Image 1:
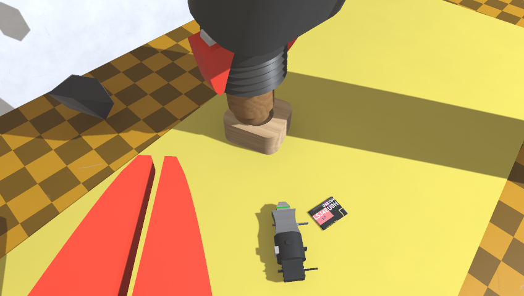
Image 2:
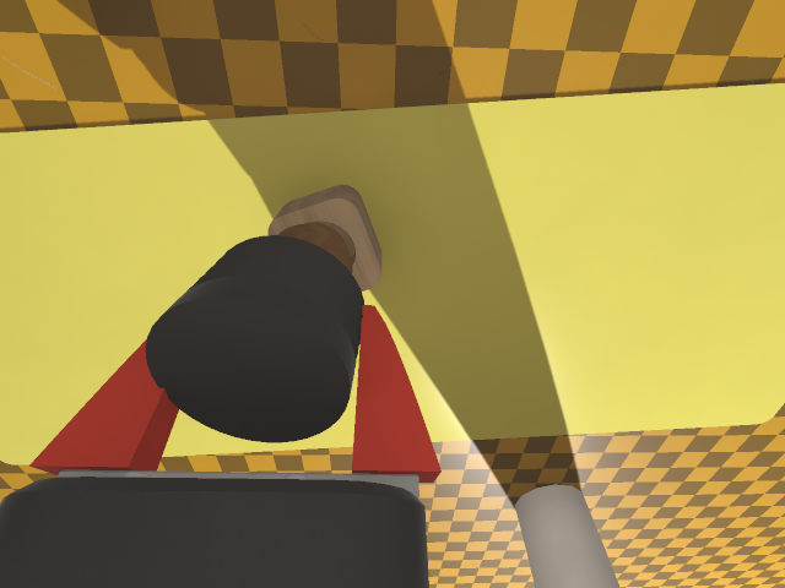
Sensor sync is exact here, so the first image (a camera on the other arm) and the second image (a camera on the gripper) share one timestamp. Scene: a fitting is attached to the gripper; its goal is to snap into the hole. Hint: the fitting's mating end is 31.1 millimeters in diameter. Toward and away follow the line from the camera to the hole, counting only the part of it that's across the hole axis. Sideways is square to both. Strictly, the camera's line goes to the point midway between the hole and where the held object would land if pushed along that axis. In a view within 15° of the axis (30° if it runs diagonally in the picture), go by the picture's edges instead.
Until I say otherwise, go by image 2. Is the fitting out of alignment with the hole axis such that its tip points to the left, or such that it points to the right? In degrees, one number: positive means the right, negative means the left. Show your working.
Tip at (317, 251)
50 mm back along its center line: (287, 309)
If it were straight, that would be at (297, 309)
The difference has a component of 9.1 px to the left
At about 2.75 px/mm, that's 9.1 / 2.75 = 3.3 mm
Its tail end leans asin(3.3 / 50) = 4° that way, so its tip points to the right
Answer: 4
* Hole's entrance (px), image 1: (255, 112)
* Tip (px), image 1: (252, 111)
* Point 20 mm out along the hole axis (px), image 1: (254, 95)
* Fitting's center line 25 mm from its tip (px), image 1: (250, 91)
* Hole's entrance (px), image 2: (323, 251)
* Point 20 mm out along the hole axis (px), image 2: (317, 271)
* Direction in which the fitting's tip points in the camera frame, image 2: [0.05, -0.54, 0.84]
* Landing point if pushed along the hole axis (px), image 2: (318, 249)
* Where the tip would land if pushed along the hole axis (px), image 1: (252, 113)
